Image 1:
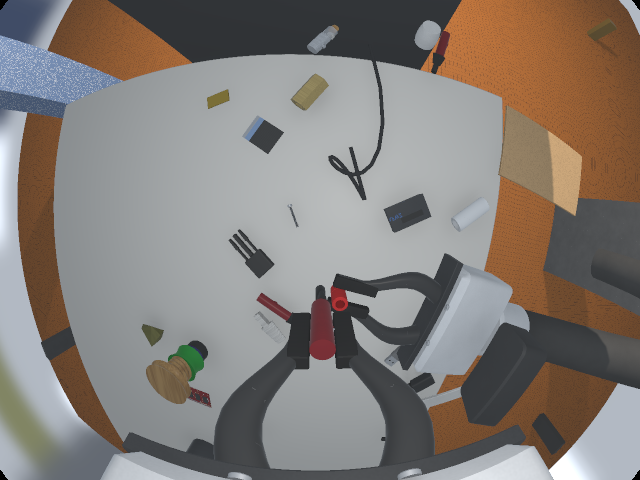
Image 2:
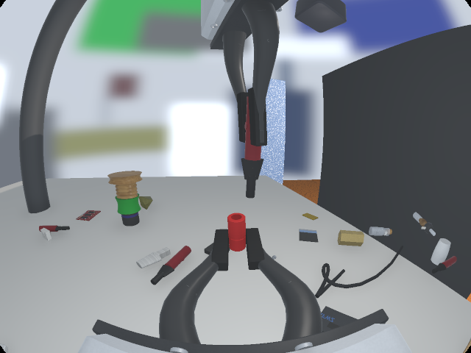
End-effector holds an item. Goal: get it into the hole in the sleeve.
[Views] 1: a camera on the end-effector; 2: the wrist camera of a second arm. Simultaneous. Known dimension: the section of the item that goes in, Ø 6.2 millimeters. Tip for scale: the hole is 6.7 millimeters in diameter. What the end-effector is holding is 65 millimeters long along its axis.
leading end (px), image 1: (320, 289)
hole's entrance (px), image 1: (340, 304)
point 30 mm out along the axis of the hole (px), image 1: (344, 329)
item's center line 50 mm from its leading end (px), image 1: (321, 330)
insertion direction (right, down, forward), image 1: [-0.01, -0.25, 0.97]
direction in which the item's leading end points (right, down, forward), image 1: [-0.01, -0.18, 0.98]
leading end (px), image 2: (250, 196)
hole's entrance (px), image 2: (236, 216)
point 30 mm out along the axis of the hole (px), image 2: (234, 169)
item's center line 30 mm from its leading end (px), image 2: (252, 152)
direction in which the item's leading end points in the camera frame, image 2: [-0.03, 0.96, 0.29]
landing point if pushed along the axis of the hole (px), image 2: (250, 203)
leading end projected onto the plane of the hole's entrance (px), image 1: (320, 285)
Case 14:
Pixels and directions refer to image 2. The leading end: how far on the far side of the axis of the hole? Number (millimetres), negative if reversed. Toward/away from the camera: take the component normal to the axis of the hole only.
18
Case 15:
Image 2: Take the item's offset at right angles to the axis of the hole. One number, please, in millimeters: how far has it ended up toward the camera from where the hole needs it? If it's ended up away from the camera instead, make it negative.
-18 mm
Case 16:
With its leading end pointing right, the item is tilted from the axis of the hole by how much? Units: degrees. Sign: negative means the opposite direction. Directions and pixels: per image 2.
-4
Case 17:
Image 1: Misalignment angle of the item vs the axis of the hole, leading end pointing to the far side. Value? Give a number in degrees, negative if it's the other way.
4
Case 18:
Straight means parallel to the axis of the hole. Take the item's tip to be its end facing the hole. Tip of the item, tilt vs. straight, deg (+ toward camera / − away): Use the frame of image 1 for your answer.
-4°
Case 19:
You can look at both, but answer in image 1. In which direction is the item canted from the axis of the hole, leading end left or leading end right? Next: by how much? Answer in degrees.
left, 1°
